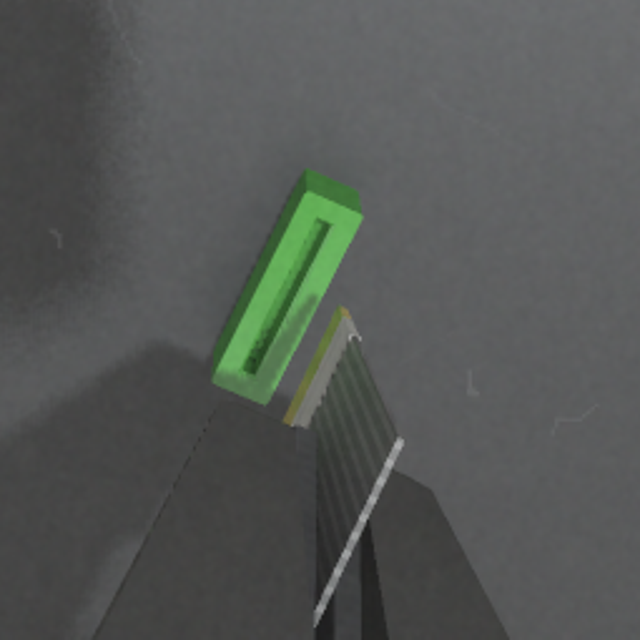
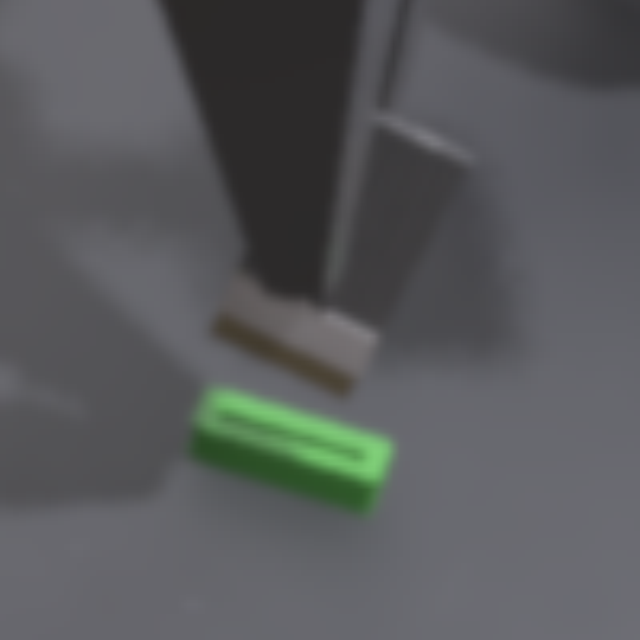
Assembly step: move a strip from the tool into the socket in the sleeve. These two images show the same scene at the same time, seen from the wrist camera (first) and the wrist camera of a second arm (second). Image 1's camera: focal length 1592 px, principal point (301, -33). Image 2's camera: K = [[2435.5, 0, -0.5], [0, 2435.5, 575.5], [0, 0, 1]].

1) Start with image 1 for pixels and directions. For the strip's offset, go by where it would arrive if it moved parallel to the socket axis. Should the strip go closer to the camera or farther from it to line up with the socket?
Closer
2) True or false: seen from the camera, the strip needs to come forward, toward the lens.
True
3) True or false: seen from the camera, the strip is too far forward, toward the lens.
False
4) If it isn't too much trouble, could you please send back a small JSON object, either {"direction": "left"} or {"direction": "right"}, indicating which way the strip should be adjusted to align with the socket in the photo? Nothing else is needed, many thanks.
{"direction": "left"}
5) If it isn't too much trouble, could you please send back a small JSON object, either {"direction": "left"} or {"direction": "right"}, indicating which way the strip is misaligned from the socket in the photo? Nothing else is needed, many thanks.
{"direction": "right"}
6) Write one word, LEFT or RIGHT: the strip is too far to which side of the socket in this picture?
RIGHT
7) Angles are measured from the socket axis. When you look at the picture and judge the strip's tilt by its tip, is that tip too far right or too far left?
The tip is too far left.
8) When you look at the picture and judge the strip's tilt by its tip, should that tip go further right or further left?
The tip should go further right.
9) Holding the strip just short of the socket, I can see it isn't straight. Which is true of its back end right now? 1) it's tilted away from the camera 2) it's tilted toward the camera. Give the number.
2
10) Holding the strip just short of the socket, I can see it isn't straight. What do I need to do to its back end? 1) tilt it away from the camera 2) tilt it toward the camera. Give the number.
1
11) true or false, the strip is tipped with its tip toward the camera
false
